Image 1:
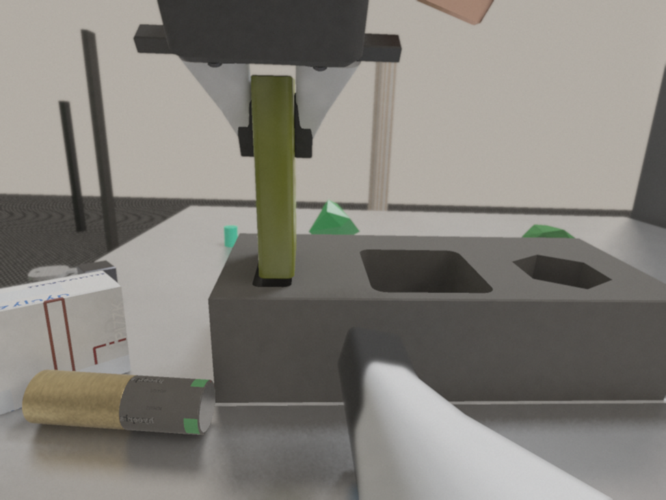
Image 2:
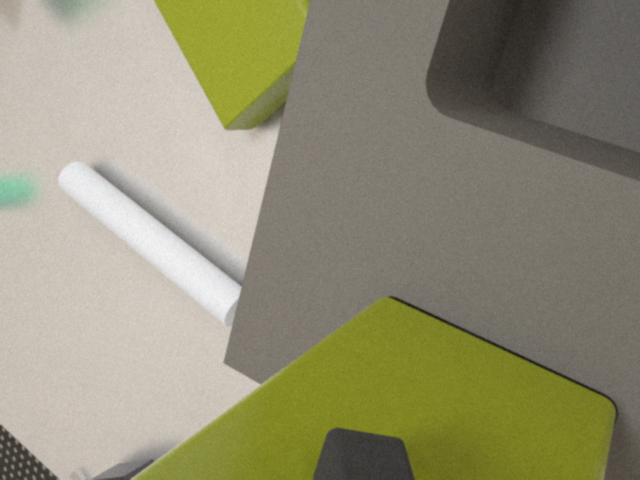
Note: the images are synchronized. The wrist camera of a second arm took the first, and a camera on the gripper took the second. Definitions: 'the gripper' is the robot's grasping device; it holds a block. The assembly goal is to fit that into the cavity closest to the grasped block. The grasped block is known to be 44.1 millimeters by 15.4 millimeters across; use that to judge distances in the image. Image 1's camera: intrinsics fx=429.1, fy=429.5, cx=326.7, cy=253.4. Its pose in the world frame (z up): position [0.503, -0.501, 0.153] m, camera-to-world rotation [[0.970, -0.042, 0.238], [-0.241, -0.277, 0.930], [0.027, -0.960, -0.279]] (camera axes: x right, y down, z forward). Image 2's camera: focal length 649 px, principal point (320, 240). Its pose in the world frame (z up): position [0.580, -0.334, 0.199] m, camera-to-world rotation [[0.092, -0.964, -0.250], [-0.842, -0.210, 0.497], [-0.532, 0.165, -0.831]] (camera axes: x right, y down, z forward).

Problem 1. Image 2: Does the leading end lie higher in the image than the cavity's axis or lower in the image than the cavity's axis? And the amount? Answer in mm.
2.0 mm higher

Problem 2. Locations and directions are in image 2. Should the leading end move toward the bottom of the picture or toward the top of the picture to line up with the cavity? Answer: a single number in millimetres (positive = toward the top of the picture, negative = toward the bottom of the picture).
-2.0

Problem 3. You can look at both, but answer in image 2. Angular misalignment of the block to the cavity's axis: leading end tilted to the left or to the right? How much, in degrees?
0°

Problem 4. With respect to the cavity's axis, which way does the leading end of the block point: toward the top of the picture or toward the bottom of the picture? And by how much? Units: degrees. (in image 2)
1° up

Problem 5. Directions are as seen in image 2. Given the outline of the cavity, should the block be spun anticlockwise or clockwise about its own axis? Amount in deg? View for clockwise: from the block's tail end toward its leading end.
0°

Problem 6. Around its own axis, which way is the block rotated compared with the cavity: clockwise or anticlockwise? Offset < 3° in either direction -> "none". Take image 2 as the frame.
none

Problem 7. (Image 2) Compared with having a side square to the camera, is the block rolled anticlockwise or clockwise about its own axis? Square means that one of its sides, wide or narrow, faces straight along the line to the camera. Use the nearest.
Anticlockwise

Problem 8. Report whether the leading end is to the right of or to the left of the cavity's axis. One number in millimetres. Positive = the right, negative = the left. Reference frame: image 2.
0.6
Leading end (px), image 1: (279, 260)
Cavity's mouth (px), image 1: (275, 267)
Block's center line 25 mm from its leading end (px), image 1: (278, 209)
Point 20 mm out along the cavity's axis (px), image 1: (274, 227)
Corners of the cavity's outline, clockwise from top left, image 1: (261, 250), (294, 251), (291, 287), (251, 287)
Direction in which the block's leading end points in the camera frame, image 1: [-0.02, 0.93, 0.35]
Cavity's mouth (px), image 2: (478, 382)
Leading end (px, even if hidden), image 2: (476, 380)
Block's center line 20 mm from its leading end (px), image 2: (442, 432)
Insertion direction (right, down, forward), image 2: [0.47, -0.19, 0.86]
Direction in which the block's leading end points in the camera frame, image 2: [0.47, -0.21, 0.86]
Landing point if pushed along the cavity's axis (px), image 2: (482, 372)
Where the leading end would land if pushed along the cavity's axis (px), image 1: (279, 267)

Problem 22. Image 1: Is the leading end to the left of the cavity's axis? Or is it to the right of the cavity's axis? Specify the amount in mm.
2.1 mm right
